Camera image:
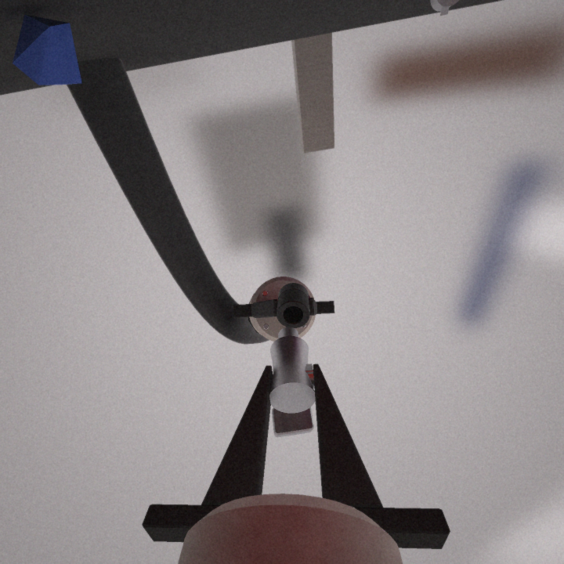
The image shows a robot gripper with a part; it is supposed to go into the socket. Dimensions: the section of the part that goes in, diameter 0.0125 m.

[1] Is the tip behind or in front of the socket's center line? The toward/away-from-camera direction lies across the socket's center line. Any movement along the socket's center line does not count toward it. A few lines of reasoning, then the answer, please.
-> Tip at [288, 334], socket at [293, 315]
Gap along the axis ≈ 10.0 mm
Pushed straight in, it lands at [288, 324]
Its miss has a component of 9.2 px away from the viewer
Scale that way ≈ 1.26 px/mm
Offset = 9.2 / 1.26 = 7.3 mm
Final answer: behind
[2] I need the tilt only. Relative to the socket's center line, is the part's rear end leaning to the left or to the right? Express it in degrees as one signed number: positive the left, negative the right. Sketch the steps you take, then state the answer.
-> Tip at [288, 334]
30 mm back along its center line: [290, 372]
If it were straight, that would be at [286, 371]
The difference has a component of 3.9 px to the right
At about 1.93 px/mm, that's 3.9 / 1.93 = 2.0 mm
Its rear end leans asin(2.0 / 30) = 4° that way, so its tip points to the left
Final answer: -4
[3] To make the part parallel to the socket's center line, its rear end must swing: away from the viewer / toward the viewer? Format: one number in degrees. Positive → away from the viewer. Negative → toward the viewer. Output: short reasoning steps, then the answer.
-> If it were straight, the part would be seen about 40° from end-on
It's seen about 41° from end-on
Its rear end leans 41 - 40 = 1° away from the viewer, so its tip points toward the viewer
Final answer: -1
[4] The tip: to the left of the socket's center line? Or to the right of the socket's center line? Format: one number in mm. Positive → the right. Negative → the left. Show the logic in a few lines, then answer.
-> Tip at [288, 334], socket at [293, 315]
Gap along the axis ≈ 10.0 mm
Pushed straight in, it lands at [288, 324]
Its miss has a component of 4.1 px to the left
Scale that way ≈ 1.56 px/mm
Offset = 4.1 / 1.56 = 2.6 mm
Final answer: -2.6
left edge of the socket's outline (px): [283, 315]
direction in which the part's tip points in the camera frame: [-0.02, -0.50, 0.87]
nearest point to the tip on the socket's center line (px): [293, 325]
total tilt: 4°
